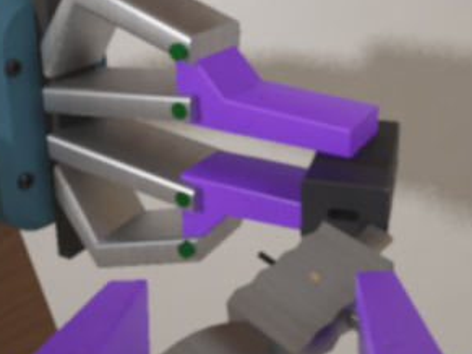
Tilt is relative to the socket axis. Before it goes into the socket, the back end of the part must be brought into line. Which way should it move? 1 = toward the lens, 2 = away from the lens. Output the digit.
1
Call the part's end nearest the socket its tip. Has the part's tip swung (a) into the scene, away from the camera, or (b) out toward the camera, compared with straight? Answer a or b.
b
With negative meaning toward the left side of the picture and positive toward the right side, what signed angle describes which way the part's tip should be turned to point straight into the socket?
-29°
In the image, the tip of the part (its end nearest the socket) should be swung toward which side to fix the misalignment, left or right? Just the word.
left
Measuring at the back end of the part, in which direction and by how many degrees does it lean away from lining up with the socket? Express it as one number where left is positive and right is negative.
+29°
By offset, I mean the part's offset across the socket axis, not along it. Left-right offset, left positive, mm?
-8.3 mm
